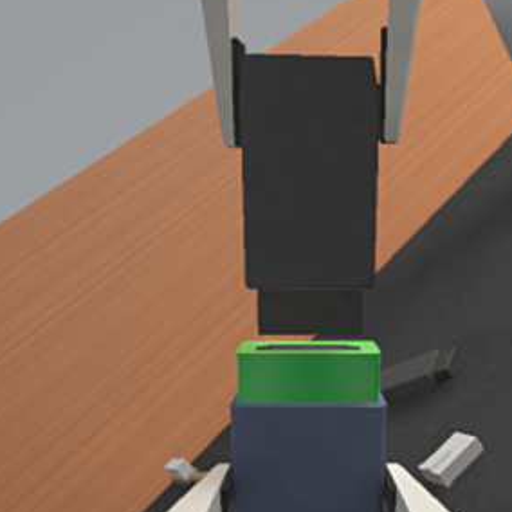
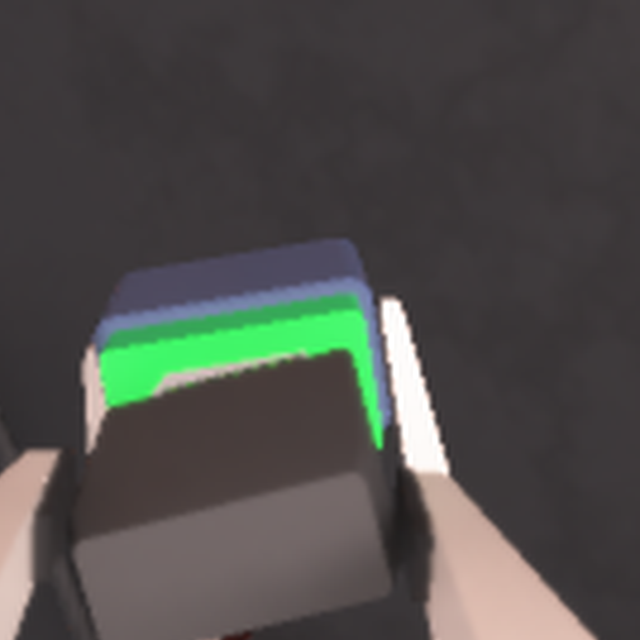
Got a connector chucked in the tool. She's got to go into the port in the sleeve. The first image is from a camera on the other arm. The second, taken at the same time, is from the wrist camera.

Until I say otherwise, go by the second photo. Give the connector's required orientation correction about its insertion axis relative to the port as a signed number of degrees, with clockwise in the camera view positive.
5°
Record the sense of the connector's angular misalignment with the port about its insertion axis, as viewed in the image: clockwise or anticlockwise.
anticlockwise
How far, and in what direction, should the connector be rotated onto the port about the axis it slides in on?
5 degrees clockwise
